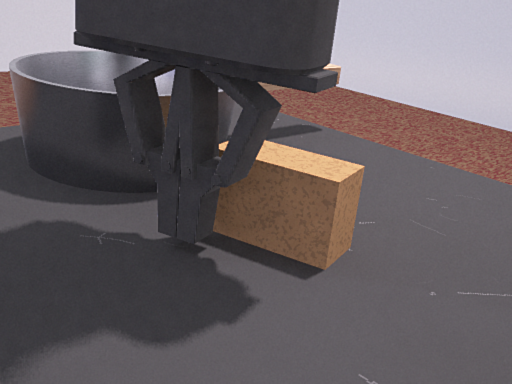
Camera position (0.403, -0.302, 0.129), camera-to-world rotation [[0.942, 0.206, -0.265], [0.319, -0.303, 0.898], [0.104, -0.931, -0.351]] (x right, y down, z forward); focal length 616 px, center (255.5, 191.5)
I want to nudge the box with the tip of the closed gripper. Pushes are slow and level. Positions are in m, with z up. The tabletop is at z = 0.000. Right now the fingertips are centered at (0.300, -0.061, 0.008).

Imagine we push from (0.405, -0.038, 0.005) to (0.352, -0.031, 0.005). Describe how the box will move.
It slides along with almost no turn.
